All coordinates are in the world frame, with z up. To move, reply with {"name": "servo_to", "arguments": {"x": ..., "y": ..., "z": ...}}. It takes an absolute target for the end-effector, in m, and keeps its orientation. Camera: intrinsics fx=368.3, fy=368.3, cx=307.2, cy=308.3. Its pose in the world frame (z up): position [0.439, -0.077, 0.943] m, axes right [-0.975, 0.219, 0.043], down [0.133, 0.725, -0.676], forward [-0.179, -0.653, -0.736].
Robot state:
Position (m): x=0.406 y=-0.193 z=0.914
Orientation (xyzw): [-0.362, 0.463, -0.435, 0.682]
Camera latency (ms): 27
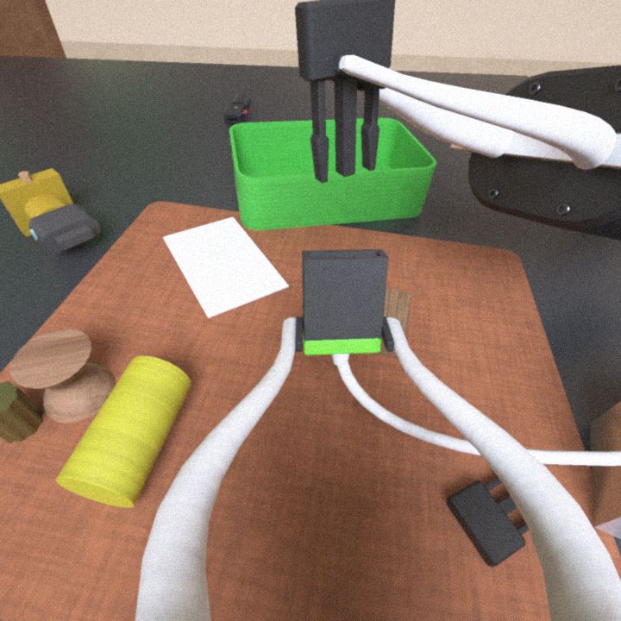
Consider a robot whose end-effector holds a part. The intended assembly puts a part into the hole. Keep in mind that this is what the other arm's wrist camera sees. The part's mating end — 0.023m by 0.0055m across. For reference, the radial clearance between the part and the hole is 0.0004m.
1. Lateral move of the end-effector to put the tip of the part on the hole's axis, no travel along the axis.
{"name": "servo_to", "arguments": {"x": 0.410, "y": -0.181, "z": 0.919}}

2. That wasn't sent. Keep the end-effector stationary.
{"name": "servo_to", "arguments": {"x": 0.406, "y": -0.193, "z": 0.914}}
